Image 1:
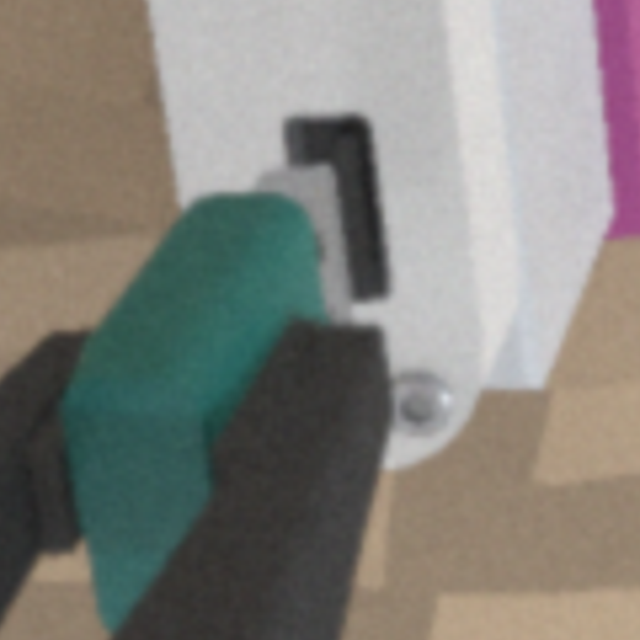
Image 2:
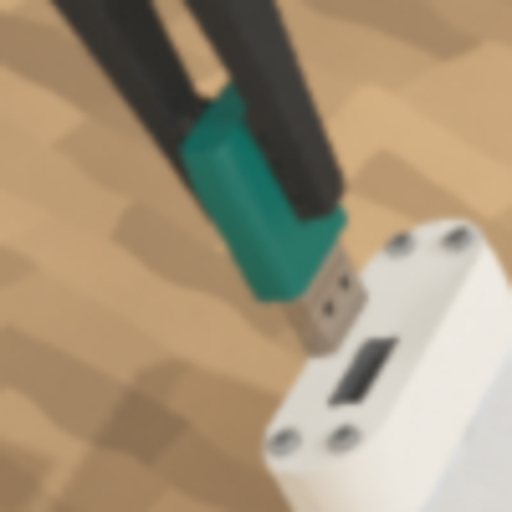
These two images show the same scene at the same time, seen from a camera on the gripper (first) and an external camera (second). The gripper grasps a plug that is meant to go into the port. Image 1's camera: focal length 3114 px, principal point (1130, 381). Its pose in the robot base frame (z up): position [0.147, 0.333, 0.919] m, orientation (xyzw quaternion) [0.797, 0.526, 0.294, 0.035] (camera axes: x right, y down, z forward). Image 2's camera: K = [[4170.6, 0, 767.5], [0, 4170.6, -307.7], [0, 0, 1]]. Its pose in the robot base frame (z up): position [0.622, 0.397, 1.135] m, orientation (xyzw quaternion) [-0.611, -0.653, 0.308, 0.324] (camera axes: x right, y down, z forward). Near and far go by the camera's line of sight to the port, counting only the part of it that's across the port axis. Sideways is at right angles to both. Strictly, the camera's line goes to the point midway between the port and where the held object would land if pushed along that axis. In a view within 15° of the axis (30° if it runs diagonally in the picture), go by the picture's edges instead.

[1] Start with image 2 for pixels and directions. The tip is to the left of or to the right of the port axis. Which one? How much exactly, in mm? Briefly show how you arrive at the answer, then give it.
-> Tip at (340, 328), port at (363, 371)
Gap along the axis ≈ 7.7 mm
Pushed straight in, it lands at (363, 371)
Its miss has a component of 0.0 px to the left
Scale that way ≈ 7.5 px/mm
Offset = 0.0 / 7.5 = 0.0 mm
Final answer: 0.0 mm
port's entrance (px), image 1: (338, 209)
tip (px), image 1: (311, 253)
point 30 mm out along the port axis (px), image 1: (220, 398)
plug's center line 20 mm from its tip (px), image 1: (230, 381)
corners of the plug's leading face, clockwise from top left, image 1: (263, 166), (334, 164), (357, 337), (288, 339)
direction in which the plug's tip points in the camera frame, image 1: [0.00, -0.41, 0.91]
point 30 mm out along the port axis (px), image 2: (271, 201)
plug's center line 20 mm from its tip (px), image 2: (278, 214)
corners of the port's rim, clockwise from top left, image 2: (366, 341), (396, 339), (360, 401), (330, 403)
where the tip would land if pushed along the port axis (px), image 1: (338, 209)
